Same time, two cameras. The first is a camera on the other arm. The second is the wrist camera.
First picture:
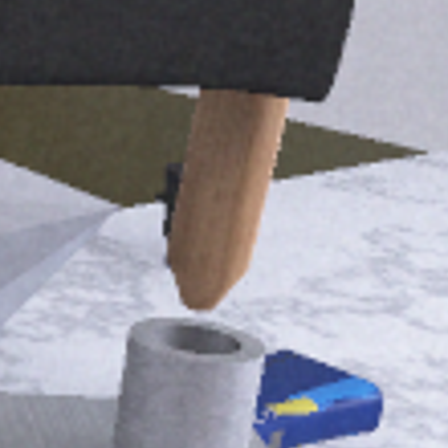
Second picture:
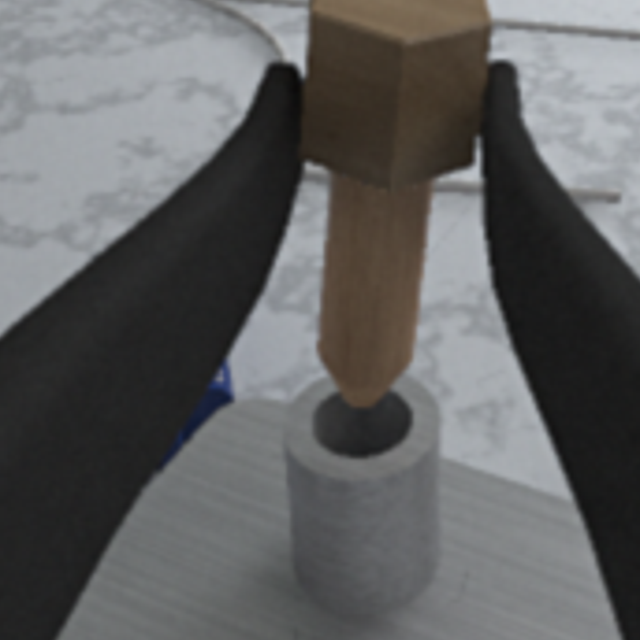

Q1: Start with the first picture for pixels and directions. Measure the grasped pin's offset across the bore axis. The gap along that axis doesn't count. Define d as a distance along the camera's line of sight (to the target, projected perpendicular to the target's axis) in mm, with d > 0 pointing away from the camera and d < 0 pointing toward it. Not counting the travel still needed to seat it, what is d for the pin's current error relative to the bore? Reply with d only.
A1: -1.0
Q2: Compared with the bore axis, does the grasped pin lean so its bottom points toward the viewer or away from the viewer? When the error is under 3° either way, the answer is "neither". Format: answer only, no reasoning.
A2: Away
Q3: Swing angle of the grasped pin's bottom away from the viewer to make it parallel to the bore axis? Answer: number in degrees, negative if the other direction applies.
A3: -6
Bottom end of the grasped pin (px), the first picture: x=197, y=305
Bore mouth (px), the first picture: x=197, y=339
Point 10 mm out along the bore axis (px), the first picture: x=206, y=280
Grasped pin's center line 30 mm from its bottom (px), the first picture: x=237, y=125
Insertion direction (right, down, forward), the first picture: [-0.11, 0.92, 0.38]
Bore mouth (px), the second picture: x=362, y=420
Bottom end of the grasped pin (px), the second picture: x=361, y=393
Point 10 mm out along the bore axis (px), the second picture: x=359, y=364
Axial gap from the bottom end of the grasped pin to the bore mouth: 6.0 mm
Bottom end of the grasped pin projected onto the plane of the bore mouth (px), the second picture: x=362, y=426
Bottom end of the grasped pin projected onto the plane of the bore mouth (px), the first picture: x=191, y=340
